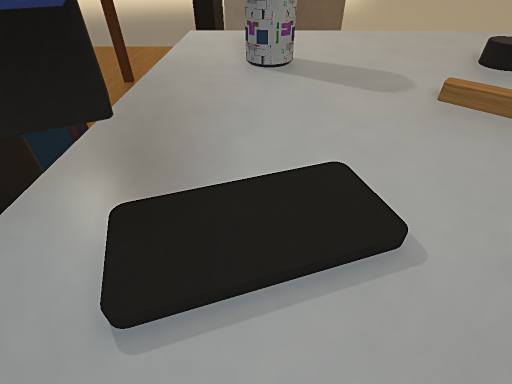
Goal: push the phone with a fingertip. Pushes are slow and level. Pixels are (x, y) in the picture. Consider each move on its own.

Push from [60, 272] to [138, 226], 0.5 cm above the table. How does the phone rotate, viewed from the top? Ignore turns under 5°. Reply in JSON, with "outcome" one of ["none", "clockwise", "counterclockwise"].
{"outcome": "clockwise"}

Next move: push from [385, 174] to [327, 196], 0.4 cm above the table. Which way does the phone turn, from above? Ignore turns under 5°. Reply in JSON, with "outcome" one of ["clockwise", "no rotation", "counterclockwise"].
{"outcome": "no rotation"}

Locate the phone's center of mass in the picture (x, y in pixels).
[254, 224]

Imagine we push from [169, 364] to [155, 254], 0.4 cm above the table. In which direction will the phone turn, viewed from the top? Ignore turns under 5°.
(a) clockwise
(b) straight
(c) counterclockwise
a

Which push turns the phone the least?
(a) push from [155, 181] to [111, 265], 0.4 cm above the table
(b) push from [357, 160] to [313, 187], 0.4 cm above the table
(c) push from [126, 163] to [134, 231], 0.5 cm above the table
(b)
